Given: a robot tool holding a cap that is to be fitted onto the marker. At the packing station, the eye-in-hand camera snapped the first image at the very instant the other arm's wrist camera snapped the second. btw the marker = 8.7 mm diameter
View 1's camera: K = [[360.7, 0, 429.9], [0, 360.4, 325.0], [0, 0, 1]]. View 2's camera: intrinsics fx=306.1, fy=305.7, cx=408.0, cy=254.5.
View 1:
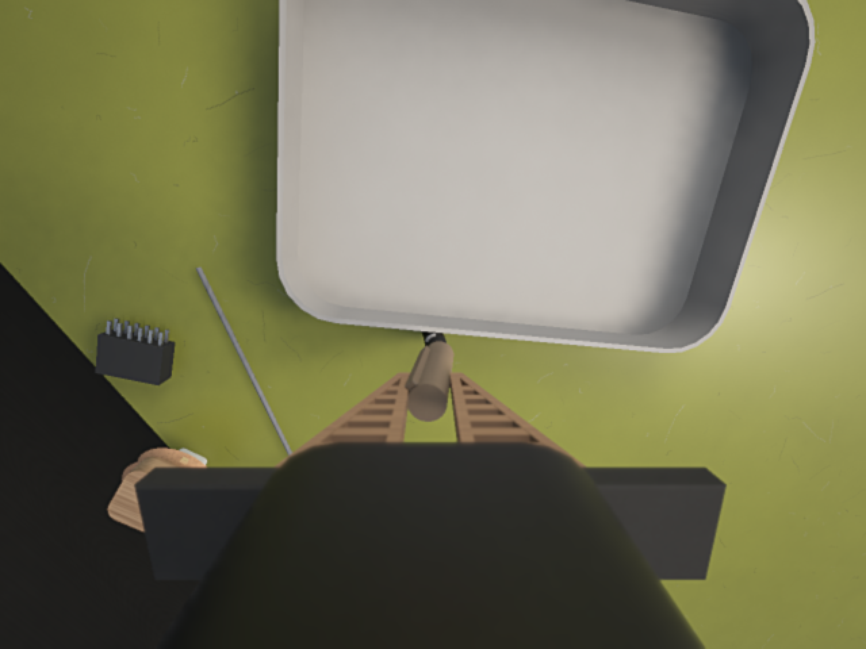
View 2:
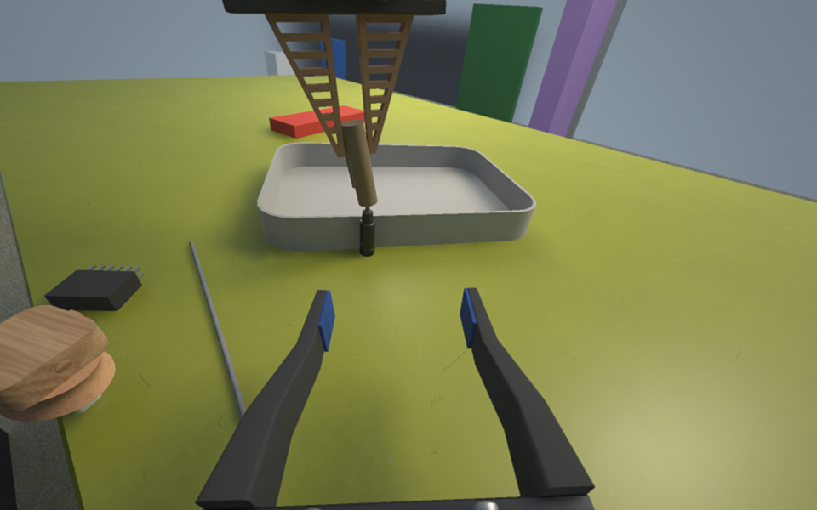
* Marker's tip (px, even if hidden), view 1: [438, 352]
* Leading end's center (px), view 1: [439, 354]
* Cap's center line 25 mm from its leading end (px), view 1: [434, 373]
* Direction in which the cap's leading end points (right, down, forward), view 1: [0.10, -0.22, 0.97]
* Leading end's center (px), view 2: [368, 202]
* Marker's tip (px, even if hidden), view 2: [367, 205]
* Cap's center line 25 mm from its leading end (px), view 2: [361, 168]
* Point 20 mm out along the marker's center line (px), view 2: [368, 178]
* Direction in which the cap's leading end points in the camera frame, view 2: [0.10, 0.78, 0.61]
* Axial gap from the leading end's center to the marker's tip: 2.3 mm
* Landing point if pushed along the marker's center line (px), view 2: [368, 205]
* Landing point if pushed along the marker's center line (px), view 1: [439, 353]
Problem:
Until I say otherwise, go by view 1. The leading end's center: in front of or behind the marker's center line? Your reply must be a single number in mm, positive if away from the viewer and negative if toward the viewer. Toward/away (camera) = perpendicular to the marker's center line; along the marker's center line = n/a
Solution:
0.5
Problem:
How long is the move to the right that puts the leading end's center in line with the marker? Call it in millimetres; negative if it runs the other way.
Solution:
0.0
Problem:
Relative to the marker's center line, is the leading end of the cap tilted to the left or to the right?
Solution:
Right
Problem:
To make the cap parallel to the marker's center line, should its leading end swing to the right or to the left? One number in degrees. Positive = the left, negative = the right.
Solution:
10
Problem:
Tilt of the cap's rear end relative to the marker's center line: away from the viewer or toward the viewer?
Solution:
Toward
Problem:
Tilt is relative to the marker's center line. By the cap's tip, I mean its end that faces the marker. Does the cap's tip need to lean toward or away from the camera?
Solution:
It needs to lean toward the camera.
